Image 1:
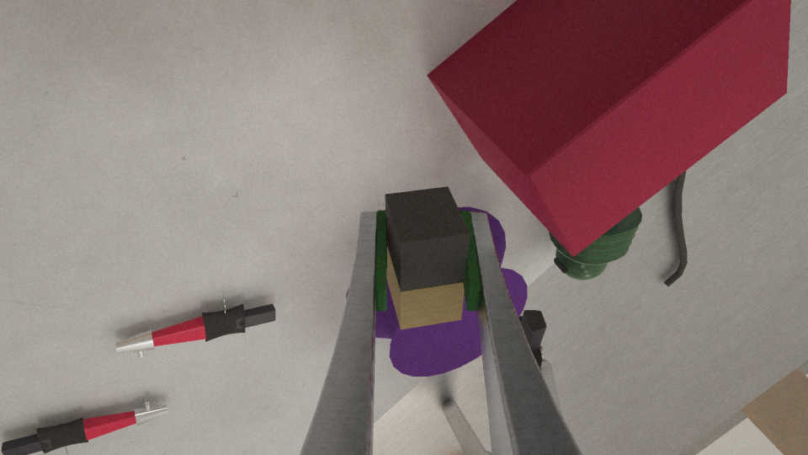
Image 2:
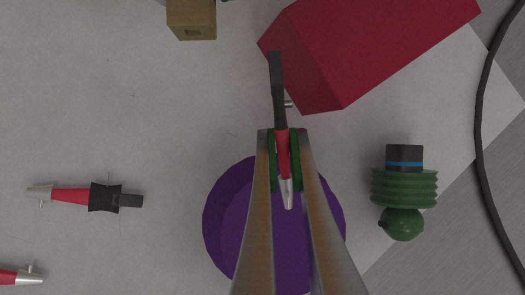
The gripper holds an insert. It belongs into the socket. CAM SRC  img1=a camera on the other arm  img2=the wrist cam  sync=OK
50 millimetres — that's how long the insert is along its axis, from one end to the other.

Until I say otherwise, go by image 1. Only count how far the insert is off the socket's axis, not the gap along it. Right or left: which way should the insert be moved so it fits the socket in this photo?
left

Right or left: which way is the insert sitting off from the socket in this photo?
right

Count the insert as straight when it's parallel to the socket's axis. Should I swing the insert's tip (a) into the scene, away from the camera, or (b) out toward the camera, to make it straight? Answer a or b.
a

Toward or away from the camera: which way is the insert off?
Away from the camera

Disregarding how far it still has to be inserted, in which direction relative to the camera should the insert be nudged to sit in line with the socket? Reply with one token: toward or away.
toward

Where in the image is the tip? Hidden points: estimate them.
(535, 319)

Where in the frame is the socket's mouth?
(422, 299)

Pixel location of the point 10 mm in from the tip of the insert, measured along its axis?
(529, 340)

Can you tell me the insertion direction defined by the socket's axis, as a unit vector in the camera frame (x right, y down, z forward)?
[0.00, -0.77, -0.64]

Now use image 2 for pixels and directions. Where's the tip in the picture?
(274, 51)

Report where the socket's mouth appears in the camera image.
(193, 33)

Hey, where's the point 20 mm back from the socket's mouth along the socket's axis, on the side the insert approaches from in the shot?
(194, 96)

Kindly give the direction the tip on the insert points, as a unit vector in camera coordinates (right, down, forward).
[-0.10, -0.98, -0.17]

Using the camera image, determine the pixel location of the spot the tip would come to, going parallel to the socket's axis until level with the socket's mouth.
(273, 26)

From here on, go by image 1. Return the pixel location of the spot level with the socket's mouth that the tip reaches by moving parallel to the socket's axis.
(541, 296)
